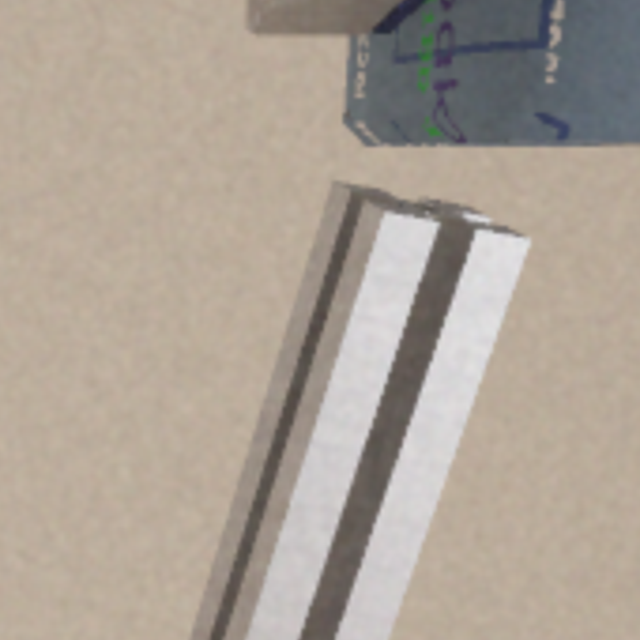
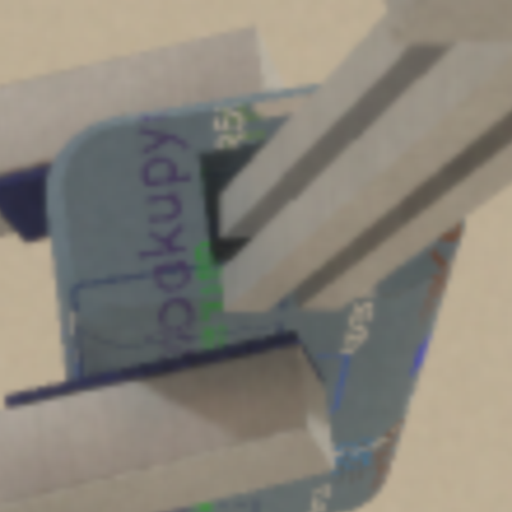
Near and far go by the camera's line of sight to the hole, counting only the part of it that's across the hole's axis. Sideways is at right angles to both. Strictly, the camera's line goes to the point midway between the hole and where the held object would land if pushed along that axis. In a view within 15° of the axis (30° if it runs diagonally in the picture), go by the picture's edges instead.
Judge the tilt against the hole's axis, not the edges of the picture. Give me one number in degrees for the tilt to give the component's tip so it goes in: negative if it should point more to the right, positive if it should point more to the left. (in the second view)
-12°
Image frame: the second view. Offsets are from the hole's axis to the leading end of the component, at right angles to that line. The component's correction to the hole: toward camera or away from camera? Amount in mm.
Away from camera, 7 mm.
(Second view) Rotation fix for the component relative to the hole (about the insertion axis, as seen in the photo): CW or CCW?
CCW
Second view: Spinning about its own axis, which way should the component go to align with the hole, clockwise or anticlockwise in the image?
It should go anticlockwise.
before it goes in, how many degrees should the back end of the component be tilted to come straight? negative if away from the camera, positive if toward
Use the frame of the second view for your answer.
-9°
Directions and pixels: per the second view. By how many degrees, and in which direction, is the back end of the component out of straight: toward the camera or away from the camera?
9°, toward the camera
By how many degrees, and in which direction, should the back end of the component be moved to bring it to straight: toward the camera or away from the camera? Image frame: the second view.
9°, away from the camera
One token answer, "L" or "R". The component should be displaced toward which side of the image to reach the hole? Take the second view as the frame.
L
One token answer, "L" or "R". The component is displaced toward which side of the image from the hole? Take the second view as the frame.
R
